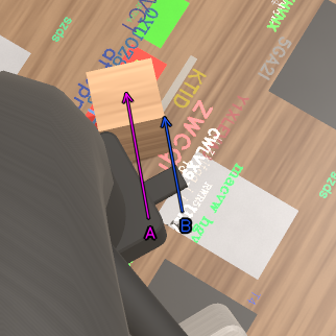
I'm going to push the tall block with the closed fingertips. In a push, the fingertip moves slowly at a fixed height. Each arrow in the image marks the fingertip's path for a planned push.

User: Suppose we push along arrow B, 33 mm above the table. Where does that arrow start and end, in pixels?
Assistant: From (182, 211) to (164, 117)

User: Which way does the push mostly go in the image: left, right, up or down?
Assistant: up

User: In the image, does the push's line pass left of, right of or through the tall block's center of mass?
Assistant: Right of it

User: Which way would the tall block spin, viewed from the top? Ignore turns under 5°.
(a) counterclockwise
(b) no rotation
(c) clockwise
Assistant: a
